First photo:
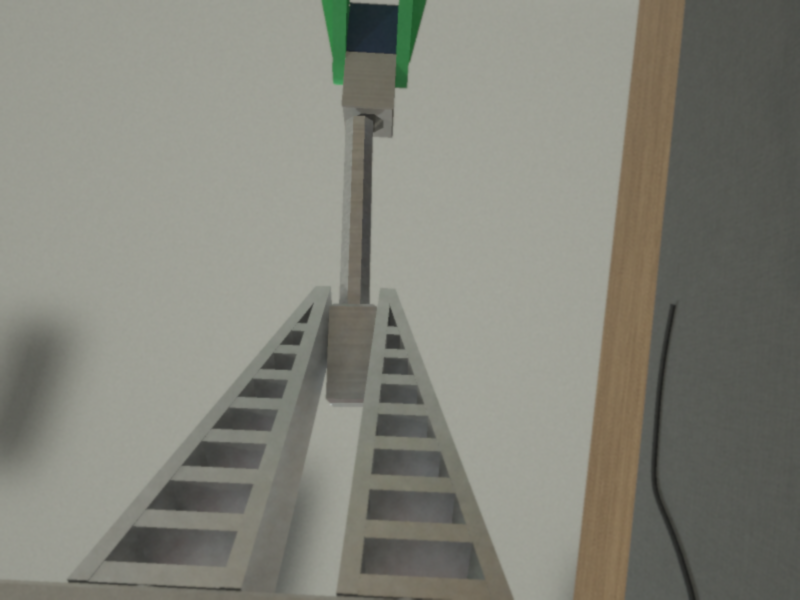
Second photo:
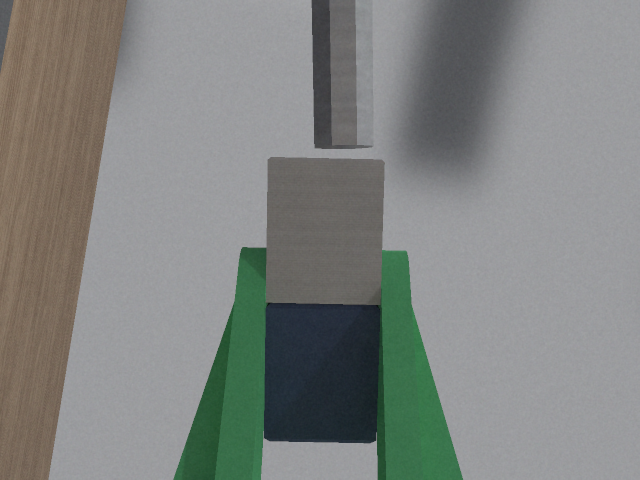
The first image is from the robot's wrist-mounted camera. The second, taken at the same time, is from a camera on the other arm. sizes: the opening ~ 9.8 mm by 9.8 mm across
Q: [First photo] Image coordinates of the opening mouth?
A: (368, 123)

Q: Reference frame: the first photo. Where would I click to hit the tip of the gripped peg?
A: (359, 124)

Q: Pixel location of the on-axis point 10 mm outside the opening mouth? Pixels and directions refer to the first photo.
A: (366, 150)

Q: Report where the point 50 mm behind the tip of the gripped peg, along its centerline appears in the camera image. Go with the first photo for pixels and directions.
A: (355, 274)

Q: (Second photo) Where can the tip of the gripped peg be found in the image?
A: (343, 147)

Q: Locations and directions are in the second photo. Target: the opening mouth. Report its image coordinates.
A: (326, 160)

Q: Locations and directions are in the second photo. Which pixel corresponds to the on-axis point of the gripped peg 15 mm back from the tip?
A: (342, 42)

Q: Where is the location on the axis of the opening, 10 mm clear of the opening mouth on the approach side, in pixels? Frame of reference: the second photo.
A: (327, 92)

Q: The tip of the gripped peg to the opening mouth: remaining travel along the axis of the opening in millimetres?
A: 1.9 mm

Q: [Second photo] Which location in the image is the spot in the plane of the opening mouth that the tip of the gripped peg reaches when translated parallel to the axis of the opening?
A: (343, 160)

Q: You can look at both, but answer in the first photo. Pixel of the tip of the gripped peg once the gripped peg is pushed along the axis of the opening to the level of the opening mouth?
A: (360, 118)

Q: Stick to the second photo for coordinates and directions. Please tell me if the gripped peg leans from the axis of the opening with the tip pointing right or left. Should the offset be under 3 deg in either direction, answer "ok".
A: ok

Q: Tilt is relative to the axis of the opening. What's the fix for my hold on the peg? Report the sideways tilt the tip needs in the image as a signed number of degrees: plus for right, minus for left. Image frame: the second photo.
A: -2°

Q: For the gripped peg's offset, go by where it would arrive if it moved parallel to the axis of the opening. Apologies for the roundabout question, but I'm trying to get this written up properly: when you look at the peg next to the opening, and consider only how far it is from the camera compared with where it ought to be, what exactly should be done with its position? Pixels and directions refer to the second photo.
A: Move it farther from the camera

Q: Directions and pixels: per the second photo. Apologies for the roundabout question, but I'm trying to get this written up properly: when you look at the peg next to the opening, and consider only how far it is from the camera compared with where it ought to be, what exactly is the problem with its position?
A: It's too close to the camera

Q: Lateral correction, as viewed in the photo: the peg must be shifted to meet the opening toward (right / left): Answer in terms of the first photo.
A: Right

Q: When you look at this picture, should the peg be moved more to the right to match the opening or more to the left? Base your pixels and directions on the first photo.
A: right
